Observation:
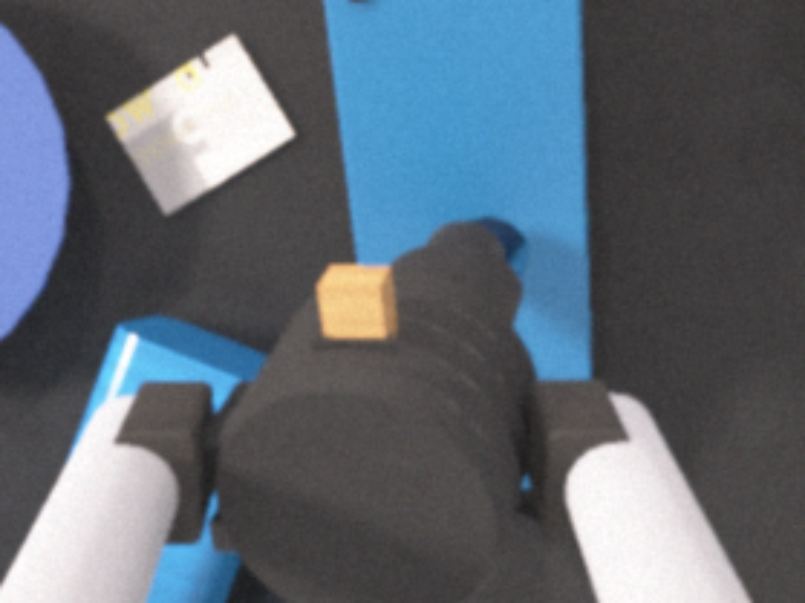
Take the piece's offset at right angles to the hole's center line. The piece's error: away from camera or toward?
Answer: Toward the camera.

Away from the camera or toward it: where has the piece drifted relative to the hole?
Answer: Toward it

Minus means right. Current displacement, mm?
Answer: 3.8 mm

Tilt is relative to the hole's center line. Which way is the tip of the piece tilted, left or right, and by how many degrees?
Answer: Right, 10 degrees

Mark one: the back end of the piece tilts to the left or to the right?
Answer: left

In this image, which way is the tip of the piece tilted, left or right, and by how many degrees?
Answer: Right, 10 degrees
